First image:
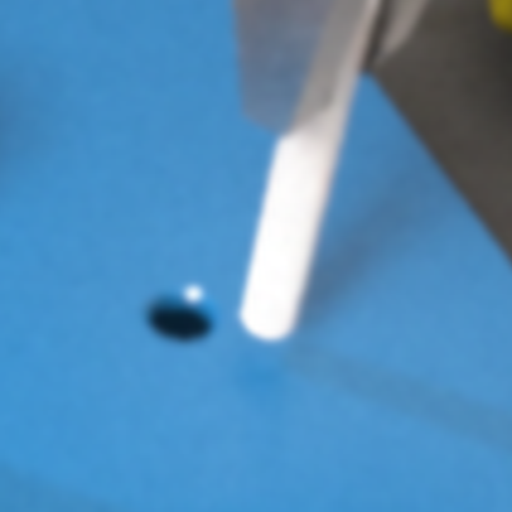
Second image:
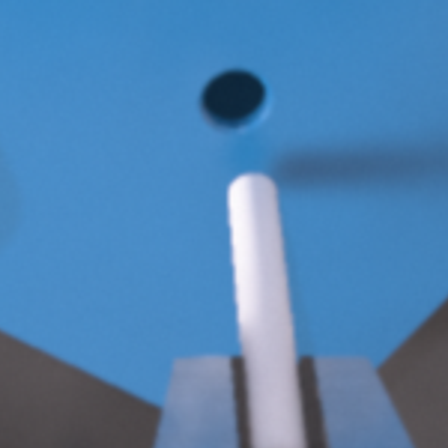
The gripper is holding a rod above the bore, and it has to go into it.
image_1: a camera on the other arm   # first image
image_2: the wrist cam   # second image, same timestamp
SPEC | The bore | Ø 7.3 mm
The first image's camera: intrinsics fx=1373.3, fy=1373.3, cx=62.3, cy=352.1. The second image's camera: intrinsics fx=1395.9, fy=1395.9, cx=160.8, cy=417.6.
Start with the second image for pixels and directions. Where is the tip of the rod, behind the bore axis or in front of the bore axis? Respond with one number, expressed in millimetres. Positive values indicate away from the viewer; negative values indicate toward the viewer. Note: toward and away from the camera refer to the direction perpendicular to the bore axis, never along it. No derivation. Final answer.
9.5
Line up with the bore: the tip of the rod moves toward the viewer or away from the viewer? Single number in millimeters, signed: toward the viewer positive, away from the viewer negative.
9.5
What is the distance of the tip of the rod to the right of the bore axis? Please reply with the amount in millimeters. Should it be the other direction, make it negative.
0.1
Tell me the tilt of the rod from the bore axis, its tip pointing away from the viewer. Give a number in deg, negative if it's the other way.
-2
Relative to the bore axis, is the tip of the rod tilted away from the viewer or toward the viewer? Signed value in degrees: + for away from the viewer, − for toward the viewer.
-2
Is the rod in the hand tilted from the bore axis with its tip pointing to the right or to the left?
Right
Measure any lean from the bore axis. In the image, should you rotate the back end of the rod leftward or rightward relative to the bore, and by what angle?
Rightward, 3°
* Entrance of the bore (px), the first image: [181, 314]
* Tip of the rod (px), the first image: [270, 316]
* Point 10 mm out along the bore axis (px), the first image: [191, 244]
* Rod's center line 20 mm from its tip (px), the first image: [303, 169]
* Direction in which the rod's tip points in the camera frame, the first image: [-0.04, 0.65, 0.76]
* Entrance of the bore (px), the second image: [235, 101]
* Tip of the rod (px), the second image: [252, 193]
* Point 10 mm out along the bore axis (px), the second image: [243, 148]
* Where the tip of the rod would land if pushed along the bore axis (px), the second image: [249, 173]
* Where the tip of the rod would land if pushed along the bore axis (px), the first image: [264, 346]
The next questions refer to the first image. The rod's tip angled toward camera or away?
away
